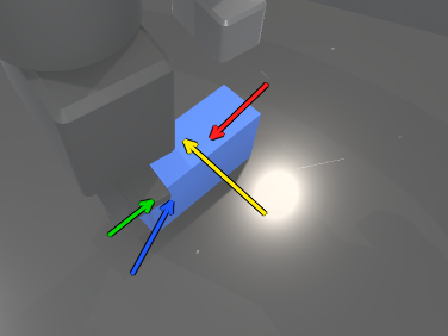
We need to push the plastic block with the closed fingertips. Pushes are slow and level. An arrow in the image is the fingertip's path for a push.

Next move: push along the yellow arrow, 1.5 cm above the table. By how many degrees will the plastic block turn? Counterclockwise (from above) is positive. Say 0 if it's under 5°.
47
